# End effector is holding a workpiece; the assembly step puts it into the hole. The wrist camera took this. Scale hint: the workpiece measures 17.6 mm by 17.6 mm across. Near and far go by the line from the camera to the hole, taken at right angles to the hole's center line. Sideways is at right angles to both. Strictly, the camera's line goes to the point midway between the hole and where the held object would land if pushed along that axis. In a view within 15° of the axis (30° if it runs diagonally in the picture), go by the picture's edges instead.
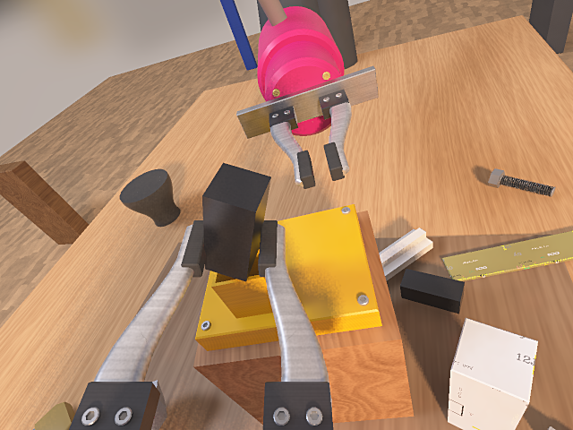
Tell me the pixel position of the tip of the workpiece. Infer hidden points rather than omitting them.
(233, 258)
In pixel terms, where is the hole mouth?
(239, 260)
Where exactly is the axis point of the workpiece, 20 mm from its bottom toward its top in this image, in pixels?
(235, 229)
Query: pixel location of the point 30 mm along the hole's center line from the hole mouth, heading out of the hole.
(209, 212)
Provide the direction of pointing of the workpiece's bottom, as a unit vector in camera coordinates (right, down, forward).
[-0.16, 0.65, 0.74]
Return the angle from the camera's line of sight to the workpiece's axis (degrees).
33
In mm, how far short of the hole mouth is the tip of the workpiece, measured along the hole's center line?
5.4 mm
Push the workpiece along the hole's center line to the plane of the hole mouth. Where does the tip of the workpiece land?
(238, 266)
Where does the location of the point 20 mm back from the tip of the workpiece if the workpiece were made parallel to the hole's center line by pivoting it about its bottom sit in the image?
(212, 226)
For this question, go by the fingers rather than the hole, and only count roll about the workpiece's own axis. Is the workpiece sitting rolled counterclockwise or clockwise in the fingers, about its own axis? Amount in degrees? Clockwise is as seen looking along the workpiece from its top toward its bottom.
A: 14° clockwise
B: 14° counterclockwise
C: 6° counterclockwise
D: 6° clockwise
A
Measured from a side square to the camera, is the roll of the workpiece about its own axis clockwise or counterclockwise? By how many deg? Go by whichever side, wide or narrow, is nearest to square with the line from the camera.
17° clockwise
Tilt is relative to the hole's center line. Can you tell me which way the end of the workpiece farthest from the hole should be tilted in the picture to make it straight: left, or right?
Left
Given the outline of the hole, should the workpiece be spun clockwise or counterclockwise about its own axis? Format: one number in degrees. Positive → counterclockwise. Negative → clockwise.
14
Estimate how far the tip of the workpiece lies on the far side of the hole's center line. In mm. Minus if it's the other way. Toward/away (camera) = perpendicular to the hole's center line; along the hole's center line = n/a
-2.7
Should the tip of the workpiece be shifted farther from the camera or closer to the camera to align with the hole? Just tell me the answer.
Farther
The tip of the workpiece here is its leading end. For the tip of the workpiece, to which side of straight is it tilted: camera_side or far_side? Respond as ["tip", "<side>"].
["tip", "far_side"]
